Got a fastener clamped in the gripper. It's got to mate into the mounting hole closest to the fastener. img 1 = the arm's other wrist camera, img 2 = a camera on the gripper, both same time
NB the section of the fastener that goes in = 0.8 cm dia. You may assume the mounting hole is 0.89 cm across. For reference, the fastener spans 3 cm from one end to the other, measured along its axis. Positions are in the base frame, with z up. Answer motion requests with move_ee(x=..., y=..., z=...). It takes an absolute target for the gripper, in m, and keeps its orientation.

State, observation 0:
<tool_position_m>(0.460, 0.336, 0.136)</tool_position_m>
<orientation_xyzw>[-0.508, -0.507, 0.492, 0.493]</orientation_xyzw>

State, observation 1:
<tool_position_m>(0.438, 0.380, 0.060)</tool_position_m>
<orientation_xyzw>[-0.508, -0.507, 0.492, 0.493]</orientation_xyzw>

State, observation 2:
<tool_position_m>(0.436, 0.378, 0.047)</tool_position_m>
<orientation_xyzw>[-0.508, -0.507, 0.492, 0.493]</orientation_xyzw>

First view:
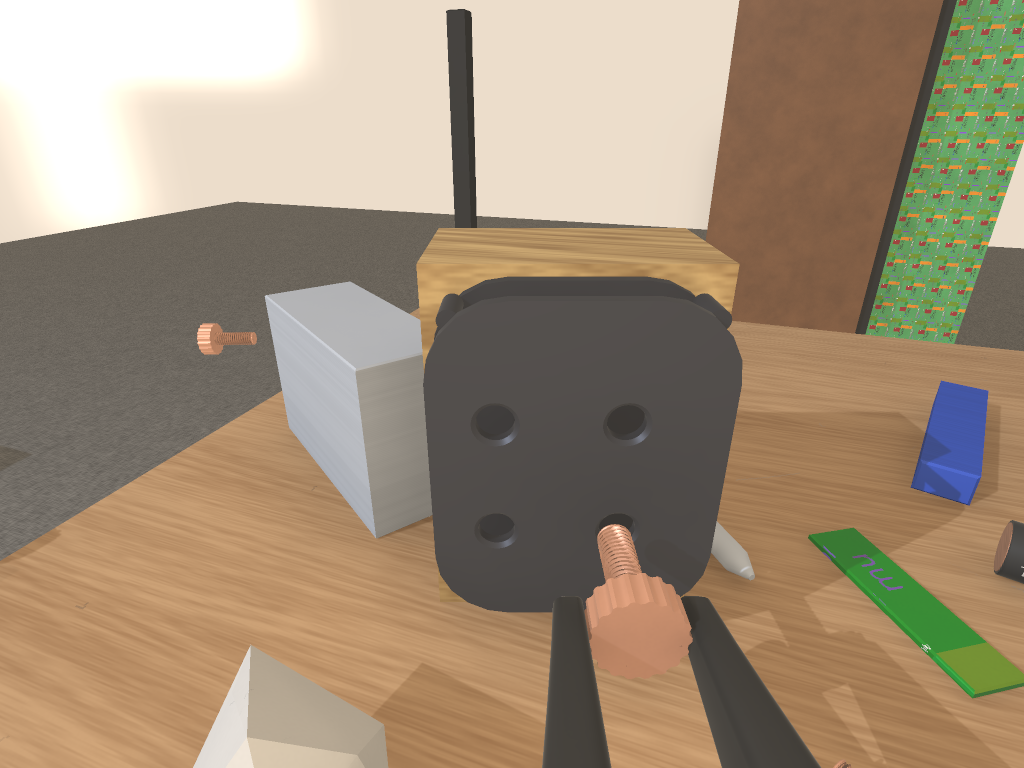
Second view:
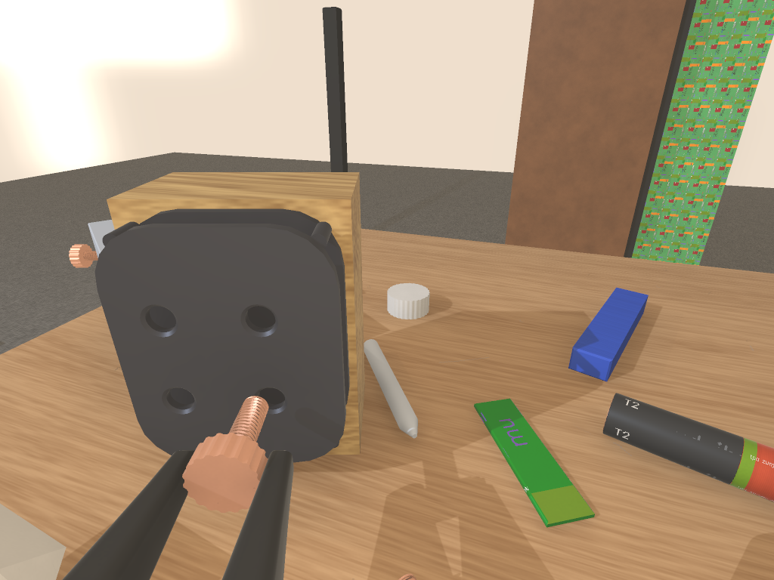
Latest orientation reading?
[-0.508, -0.507, 0.492, 0.493]

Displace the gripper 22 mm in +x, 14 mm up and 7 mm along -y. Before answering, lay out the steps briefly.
Now at (0.436, 0.378, 0.047)
Move by (0.022, -0.007, 0.014)
x: 0.436 + 0.022 = 0.458
y: 0.378 - 0.007 = 0.371
z: 0.047 + 0.014 = 0.061
=> move_ee(x=0.458, y=0.371, z=0.061)

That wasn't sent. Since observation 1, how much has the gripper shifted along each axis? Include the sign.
(-0.002, -0.002, -0.013)

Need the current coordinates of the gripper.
(0.436, 0.378, 0.047)
